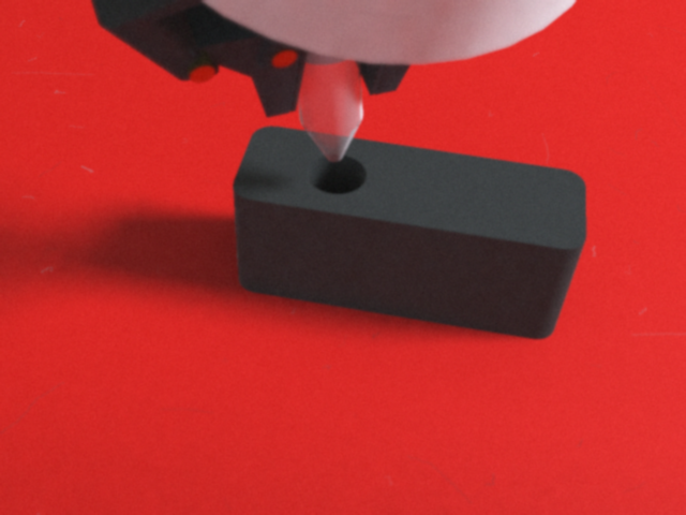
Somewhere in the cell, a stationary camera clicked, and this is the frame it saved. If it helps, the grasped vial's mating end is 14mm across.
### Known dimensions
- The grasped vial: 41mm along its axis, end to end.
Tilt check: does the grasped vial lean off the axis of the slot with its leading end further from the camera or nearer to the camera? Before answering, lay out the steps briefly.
Leading end at [334, 156]
20 mm back along its center line: [328, 89]
If it were straight, that would be at [338, 85]
The difference has a component of 3.8 px nearer to the camera
At about 2.78 px/mm, that's 3.8 / 2.78 = 1.4 mm
Its upper end leans asin(1.4 / 20) = 4° that way, so its leading end points further from the camera
Answer: further

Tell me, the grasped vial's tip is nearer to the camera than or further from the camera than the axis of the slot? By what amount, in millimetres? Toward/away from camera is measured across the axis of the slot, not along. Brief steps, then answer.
Leading end at [334, 156], slot at [336, 173]
Gap along the axis ≈ 9.0 mm
Pushed straight in, it lands at [333, 185]
Its miss has a component of 11.7 px nearer to the camera
Scale that way ≈ 2.78 px/mm
Offset = 11.7 / 2.78 = 4.2 mm
Answer: nearer, 4.2 mm

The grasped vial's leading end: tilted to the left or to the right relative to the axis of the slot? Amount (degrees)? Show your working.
Leading end at [334, 156]
20 mm back along its center line: [328, 89]
If it were straight, that would be at [338, 85]
The difference has a component of 8.8 px to the left
At about 4.65 px/mm, that's 8.8 / 4.65 = 1.9 mm
Its upper end leans asin(1.9 / 20) = 5° that way, so its leading end points to the right
Answer: right, 5°

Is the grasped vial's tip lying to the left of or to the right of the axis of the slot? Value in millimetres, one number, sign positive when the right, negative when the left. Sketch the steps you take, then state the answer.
Leading end at [334, 156], slot at [336, 173]
Gap along the axis ≈ 9.0 mm
Pushed straight in, it lands at [333, 185]
Its miss has a component of 3.1 px to the left
Scale that way ≈ 4.15 px/mm
Offset = 3.1 / 4.15 = 0.7 mm
Answer: -0.7
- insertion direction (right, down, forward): [-0.04, 0.68, 0.73]
